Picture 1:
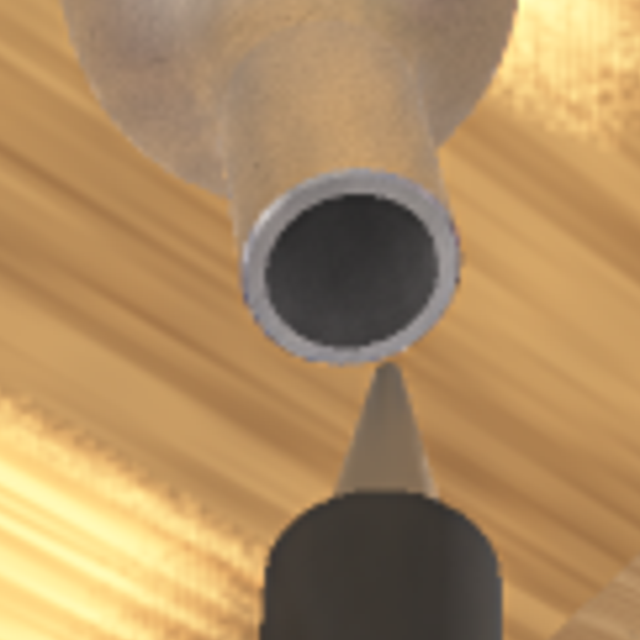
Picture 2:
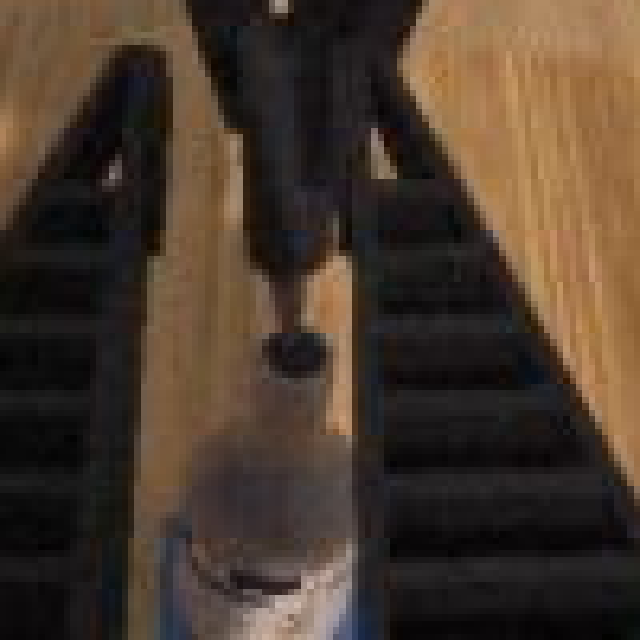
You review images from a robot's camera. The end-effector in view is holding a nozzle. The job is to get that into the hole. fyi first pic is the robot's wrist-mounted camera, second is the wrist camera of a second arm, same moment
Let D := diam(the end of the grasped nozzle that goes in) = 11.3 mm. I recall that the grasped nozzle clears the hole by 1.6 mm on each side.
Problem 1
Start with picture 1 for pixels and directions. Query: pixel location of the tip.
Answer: (388, 373)
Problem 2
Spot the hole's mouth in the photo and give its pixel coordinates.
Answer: (352, 273)
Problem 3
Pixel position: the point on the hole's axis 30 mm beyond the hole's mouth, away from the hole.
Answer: (396, 489)
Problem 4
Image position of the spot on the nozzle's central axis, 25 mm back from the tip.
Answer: (382, 571)
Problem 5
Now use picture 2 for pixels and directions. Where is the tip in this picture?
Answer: (290, 341)
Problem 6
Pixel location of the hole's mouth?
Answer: (295, 354)
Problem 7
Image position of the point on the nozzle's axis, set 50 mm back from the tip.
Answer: (286, 159)
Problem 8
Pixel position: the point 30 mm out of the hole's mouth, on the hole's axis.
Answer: (308, 263)
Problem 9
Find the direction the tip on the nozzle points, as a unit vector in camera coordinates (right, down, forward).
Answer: [0.06, 0.80, 0.60]
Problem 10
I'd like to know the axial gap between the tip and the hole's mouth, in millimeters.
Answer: 9.1 mm
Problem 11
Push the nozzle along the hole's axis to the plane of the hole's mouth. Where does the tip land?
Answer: (286, 367)
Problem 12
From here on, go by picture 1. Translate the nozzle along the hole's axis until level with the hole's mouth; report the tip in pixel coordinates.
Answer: (375, 313)
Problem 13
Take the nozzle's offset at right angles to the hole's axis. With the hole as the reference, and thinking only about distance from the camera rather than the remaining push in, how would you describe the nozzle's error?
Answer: Further from the camera than the target
